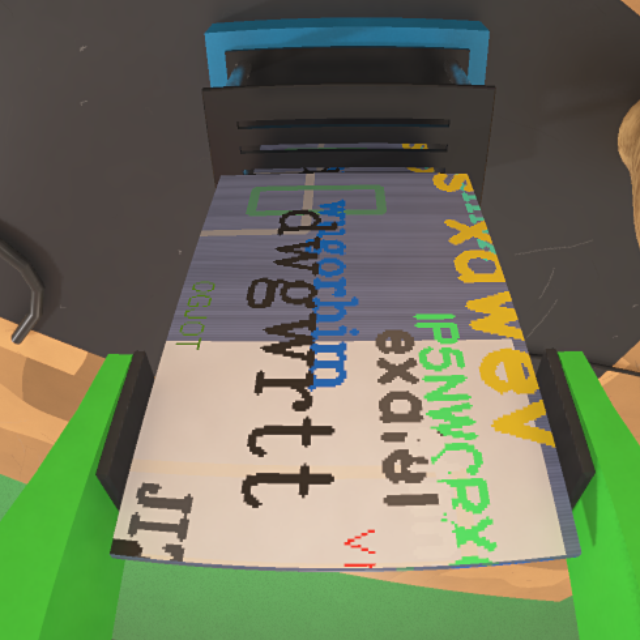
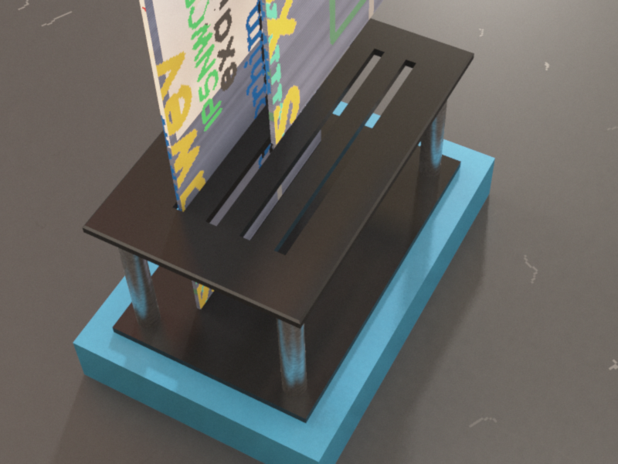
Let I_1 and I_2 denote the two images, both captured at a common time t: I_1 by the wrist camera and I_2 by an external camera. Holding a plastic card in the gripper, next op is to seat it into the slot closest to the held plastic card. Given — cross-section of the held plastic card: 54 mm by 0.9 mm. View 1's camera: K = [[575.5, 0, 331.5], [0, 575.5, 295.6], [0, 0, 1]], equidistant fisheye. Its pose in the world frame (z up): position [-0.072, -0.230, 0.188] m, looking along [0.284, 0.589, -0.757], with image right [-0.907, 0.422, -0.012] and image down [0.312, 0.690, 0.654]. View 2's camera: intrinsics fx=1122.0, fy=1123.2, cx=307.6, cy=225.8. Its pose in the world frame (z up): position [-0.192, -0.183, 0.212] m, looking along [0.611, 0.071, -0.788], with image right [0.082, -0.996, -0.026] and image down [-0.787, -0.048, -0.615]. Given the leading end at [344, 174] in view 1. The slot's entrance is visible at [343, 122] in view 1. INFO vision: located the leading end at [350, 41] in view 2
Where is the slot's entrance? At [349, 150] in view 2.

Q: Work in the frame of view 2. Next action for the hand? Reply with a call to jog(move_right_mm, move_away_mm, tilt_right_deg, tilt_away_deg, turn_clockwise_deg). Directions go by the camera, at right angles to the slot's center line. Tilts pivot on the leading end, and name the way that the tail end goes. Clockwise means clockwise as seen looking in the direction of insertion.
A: jog(0.0, 0.0, 0, 0, 0)
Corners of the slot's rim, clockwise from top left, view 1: [236, 121], [450, 119], [449, 127], [237, 129]
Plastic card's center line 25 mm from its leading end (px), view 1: [344, 240]
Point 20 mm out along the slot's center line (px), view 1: [343, 157]
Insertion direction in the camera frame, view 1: [0.01, -0.65, 0.76]
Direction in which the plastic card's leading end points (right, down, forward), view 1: [0.01, -0.65, 0.76]
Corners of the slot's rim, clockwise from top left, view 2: [405, 59], [416, 63], [285, 255], [273, 250]
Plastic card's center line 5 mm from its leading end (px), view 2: [350, 19]
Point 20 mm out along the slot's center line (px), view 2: [350, 76]
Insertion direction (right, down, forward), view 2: [0.03, 0.61, 0.79]
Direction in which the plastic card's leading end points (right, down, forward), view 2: [0.03, 0.62, 0.79]
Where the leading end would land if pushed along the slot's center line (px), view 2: [349, 150]
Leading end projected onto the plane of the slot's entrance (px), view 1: [343, 122]

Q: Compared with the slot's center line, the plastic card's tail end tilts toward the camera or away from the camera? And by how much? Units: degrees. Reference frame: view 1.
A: 0 degrees

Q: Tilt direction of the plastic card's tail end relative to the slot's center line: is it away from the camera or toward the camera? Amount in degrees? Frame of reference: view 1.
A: 0 degrees
